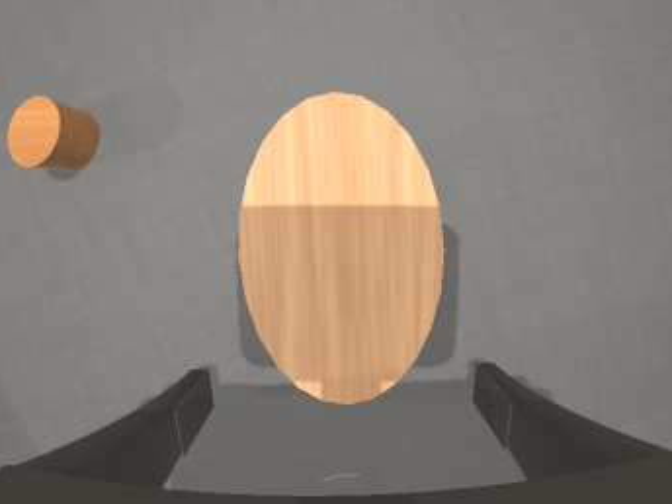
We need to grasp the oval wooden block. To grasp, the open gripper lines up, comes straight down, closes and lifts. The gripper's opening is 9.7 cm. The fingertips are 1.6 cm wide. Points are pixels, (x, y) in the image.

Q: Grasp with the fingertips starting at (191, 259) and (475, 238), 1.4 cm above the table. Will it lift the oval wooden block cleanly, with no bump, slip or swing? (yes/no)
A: yes
